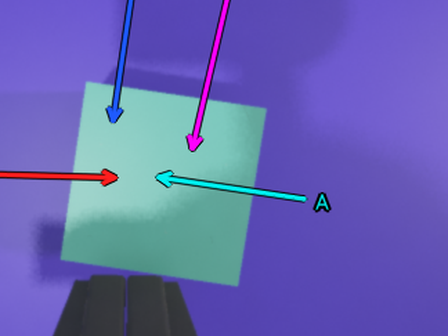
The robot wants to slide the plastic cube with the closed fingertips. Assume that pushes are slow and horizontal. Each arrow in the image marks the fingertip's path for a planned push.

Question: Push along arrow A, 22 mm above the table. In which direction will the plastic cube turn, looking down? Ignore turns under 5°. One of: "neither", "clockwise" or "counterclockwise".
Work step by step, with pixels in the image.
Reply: The push goes from [304, 199] to [158, 177].
In the image, it goes mostly left.
The center of mass is at [157, 175].
The push's line passes through the center of mass.
Pushing left, through the center of mass, slides it with almost no turn.
Answer: neither
